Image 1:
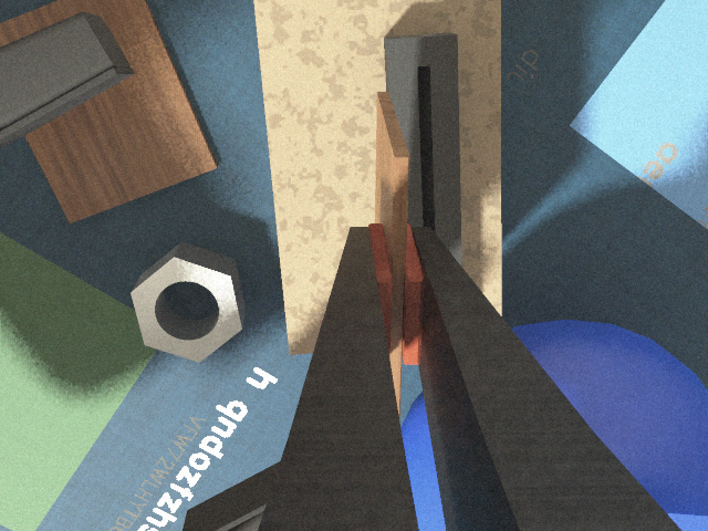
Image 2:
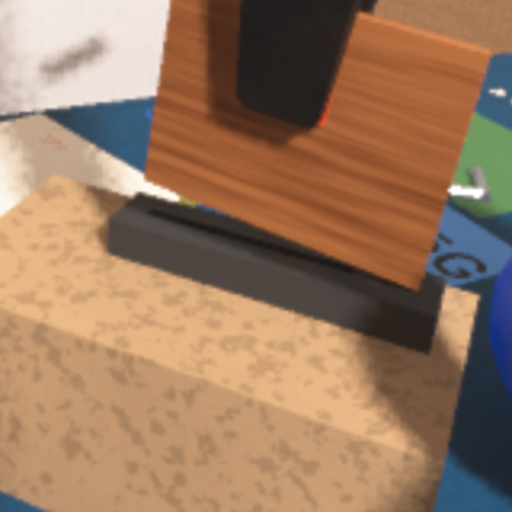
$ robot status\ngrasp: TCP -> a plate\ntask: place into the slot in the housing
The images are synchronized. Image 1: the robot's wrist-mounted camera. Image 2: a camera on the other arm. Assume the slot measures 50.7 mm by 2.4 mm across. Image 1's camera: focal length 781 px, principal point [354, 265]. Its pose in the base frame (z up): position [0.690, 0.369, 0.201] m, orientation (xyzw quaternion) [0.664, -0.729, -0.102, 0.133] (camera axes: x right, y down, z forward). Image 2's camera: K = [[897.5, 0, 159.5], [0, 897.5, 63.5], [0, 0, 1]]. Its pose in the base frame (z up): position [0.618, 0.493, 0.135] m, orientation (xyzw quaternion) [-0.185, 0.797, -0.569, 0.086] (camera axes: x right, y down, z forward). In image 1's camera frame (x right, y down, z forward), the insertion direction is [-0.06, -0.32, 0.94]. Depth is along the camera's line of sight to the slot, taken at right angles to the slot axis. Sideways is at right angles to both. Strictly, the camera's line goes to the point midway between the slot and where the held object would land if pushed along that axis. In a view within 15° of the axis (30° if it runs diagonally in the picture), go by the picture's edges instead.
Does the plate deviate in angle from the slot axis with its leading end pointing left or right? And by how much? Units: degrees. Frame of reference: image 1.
right, 3.6°
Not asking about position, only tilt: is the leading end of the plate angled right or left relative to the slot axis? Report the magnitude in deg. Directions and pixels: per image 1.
right, 3.6°
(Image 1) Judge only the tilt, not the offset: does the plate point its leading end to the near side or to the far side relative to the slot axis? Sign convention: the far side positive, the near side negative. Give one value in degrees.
-3.7
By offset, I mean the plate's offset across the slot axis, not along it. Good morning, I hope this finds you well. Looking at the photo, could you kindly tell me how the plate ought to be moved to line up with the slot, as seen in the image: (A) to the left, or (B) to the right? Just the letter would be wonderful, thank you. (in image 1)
B
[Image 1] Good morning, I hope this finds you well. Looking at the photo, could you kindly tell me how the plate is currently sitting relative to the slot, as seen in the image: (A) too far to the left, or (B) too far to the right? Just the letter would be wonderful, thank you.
A
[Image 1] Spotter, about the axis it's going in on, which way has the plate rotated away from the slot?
Clockwise
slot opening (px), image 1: [428, 195]
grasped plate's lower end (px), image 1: [379, 224]
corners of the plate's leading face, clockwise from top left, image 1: [377, 92], [388, 92], [382, 338], [372, 338]
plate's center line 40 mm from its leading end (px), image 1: [395, 323]
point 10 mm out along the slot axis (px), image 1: [435, 207]
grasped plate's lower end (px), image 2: [273, 230]
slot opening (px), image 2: [272, 247]
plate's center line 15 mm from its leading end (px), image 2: [290, 154]
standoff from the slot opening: 9.8 mm
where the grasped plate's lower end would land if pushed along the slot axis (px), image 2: [267, 279]
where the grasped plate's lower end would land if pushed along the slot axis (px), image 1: [375, 210]
